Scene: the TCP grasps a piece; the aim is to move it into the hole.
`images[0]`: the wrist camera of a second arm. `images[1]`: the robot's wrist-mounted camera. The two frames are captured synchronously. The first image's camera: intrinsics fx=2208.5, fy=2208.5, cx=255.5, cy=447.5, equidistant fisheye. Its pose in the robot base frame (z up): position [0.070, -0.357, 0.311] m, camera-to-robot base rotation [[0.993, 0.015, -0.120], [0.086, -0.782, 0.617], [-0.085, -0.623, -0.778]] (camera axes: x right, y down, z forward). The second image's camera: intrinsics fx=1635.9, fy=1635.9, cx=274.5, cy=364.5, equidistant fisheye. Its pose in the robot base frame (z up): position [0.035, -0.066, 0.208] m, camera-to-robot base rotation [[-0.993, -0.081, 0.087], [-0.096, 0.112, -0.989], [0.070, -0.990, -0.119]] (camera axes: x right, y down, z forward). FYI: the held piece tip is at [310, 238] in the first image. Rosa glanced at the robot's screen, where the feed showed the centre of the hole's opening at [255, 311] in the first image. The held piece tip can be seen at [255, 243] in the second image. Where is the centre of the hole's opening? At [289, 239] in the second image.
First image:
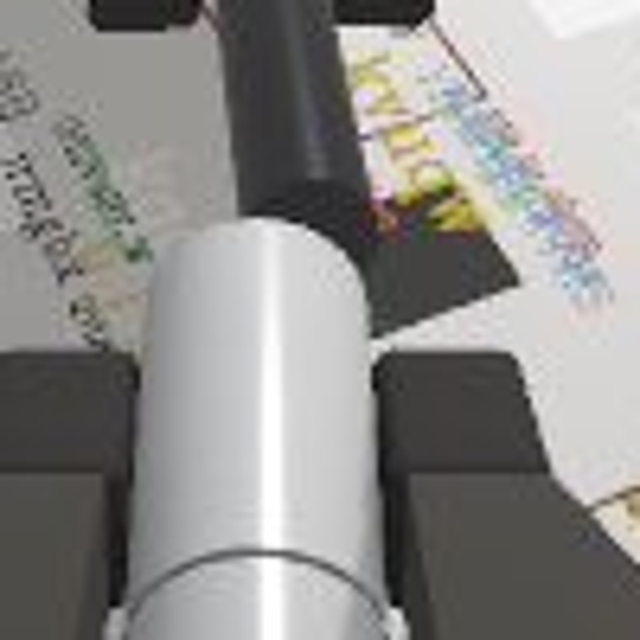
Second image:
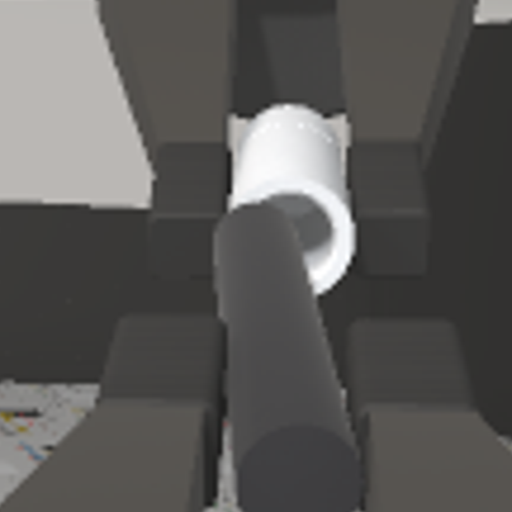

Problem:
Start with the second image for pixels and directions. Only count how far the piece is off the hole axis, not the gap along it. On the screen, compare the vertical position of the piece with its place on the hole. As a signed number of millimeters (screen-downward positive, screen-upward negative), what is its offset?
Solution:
-1 mm
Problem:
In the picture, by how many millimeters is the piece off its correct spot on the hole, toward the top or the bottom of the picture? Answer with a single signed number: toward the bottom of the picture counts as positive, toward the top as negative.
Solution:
-1 mm
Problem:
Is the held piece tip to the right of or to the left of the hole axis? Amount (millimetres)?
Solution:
left, 4 mm
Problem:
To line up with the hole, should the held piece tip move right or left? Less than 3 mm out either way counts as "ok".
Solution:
right
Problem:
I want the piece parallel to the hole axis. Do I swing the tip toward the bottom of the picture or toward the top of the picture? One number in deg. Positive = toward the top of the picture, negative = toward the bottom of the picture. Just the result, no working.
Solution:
-0.8
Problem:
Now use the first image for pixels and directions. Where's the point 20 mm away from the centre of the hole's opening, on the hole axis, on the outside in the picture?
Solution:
[255, 159]
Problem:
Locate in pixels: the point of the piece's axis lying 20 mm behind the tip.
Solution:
[288, 101]
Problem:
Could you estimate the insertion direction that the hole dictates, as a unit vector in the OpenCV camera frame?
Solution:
[0.00, 0.63, -0.78]
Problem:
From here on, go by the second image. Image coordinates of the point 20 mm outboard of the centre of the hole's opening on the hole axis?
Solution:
[290, 288]
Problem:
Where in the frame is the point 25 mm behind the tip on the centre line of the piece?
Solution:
[268, 313]
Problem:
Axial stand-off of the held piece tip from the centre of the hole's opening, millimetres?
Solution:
7 mm
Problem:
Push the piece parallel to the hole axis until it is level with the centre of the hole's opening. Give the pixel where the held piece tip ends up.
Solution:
[256, 228]
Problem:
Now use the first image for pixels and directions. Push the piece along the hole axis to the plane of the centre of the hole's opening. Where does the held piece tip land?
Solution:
[313, 294]
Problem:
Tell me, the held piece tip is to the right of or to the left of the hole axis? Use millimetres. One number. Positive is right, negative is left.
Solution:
4
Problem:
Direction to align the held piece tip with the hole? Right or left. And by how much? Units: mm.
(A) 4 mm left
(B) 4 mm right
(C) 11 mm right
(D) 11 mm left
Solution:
A
